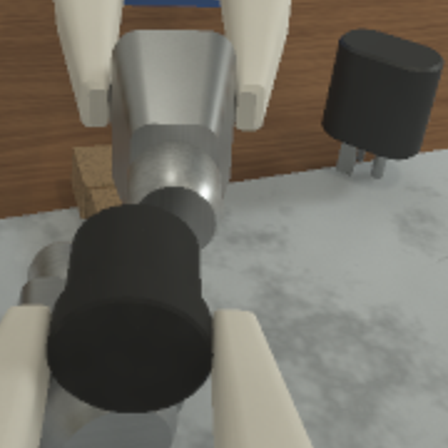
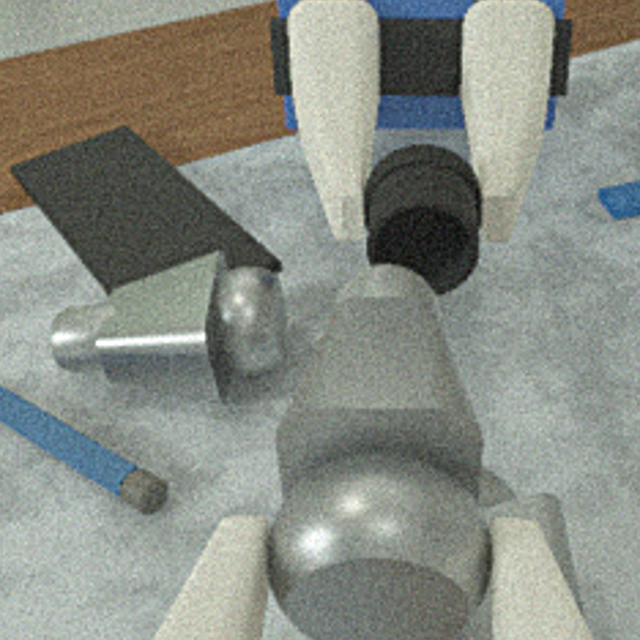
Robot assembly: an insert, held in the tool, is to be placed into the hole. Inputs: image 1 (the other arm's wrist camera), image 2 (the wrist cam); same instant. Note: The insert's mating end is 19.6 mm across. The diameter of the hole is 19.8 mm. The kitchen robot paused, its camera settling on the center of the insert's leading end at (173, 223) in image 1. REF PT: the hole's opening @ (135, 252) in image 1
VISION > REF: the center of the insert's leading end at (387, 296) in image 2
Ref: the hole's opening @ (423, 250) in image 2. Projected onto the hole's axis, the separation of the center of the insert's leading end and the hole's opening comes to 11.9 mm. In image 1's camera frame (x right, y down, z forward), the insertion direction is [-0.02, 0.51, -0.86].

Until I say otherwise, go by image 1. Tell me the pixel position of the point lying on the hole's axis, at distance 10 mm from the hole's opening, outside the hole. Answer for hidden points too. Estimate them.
(137, 215)

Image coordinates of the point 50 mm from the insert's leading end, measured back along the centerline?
(172, 114)

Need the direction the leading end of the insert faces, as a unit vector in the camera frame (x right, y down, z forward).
[-0.01, 0.36, -0.93]

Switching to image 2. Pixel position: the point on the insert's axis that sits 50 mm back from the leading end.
(380, 518)

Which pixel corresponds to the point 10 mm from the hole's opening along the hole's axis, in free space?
(423, 277)

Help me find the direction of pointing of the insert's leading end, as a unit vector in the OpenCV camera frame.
[0.01, -0.64, 0.77]

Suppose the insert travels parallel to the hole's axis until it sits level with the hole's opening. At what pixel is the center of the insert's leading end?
(388, 264)

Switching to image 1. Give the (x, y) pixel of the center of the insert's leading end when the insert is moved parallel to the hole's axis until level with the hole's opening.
(173, 267)

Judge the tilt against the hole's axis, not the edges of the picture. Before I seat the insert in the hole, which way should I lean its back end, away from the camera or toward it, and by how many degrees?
Toward the camera, by 9 degrees.

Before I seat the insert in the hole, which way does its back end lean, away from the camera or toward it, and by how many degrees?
Away from the camera, by 9 degrees.

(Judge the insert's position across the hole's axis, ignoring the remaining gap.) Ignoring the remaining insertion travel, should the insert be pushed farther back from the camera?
No.

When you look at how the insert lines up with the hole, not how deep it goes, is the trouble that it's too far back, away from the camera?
Yes
